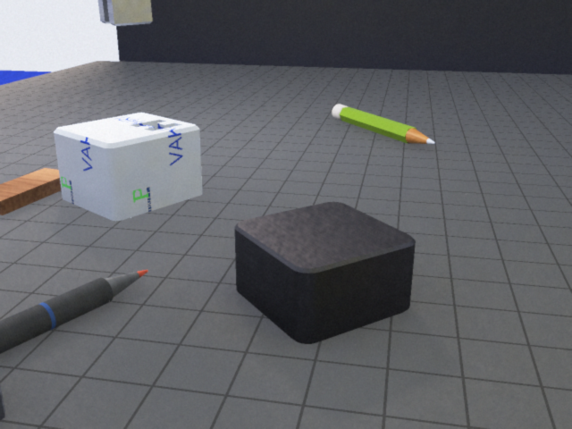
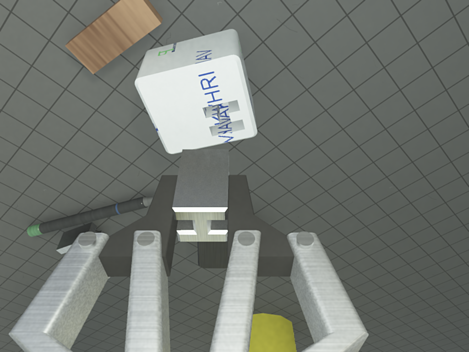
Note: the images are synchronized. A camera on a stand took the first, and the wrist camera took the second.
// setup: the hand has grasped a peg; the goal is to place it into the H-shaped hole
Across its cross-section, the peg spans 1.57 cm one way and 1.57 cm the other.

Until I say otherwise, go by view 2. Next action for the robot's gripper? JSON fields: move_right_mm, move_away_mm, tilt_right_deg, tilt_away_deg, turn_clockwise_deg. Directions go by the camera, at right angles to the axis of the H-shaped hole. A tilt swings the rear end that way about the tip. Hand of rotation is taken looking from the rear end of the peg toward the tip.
{"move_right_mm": 6.7, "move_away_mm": 6.9, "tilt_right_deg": 2, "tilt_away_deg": -1, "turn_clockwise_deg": -13}
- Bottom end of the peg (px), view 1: [126, 23]
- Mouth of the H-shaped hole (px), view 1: [155, 124]
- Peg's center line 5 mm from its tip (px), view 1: [125, 10]
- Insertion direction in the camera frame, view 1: [0.00, 0.93, 0.36]
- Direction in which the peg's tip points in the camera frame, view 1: [0.01, 0.92, 0.39]
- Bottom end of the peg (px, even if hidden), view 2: [207, 165]
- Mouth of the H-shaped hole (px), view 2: [224, 118]
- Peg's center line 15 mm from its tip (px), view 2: [204, 195]
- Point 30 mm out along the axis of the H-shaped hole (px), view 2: [224, 160]
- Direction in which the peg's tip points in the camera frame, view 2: [0.00, -0.69, 0.73]
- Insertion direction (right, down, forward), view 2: [-0.03, -0.67, 0.74]
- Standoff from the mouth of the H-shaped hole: 40.8 mm
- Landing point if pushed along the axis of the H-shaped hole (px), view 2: [209, 105]
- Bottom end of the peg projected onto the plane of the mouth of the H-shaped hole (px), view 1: [134, 123]
